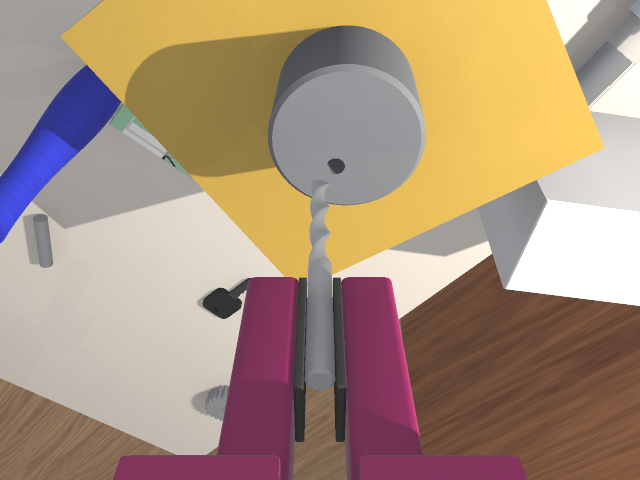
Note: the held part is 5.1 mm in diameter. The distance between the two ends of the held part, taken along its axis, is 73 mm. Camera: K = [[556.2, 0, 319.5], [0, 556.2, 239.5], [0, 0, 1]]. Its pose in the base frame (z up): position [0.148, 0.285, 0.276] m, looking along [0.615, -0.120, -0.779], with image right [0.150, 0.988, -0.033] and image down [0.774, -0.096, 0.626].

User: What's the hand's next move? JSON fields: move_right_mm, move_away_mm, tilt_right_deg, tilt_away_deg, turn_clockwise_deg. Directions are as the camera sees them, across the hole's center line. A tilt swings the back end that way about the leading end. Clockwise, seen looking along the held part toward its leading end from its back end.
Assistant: {"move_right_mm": 4.2, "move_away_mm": 0.5, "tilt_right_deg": -2, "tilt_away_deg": 7, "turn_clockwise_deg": 0}

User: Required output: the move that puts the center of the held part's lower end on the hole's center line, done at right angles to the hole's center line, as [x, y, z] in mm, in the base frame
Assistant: [1.2, 4.1, 0.0]

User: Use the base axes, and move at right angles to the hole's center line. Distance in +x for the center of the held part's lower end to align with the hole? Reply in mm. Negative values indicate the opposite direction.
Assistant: +1.2

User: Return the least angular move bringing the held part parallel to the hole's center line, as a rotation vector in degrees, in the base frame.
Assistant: [3, 6, 0]

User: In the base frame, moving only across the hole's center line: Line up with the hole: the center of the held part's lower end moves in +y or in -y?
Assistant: +y

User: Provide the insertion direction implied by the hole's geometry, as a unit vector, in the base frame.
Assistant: [0.00, 0.00, -1.00]
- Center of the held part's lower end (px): (319, 183)
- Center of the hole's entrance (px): (335, 166)
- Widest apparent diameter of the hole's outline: 18 px
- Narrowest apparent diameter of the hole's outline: 16 px
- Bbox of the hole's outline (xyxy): [326, 158, 344, 174]
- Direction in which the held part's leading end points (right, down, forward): [0.00, -0.53, 0.85]
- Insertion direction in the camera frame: [0.03, -0.63, 0.78]
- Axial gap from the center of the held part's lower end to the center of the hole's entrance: 10.2 mm
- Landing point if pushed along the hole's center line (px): (321, 164)
